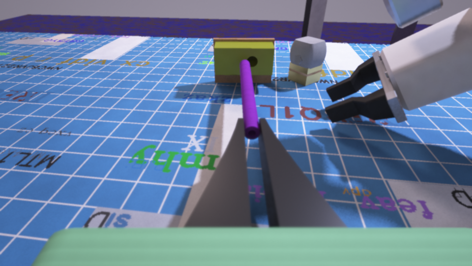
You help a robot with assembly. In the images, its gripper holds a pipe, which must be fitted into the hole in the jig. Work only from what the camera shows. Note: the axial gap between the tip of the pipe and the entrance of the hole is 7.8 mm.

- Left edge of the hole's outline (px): (246, 62)
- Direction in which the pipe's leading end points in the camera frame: [0.00, -0.55, 0.83]
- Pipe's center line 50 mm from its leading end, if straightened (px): (246, 85)
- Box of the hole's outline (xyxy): [246, 56, 257, 67]

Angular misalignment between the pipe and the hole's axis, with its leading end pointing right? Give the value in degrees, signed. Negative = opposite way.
-1
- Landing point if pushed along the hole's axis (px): (244, 62)
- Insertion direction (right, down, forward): [0.01, -0.55, 0.83]
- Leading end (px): (244, 64)
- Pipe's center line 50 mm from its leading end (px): (246, 85)

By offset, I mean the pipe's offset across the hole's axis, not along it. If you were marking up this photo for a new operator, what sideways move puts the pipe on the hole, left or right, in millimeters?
Right, 7.7 mm

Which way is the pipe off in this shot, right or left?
It's off to the left.
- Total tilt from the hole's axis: 1 deg
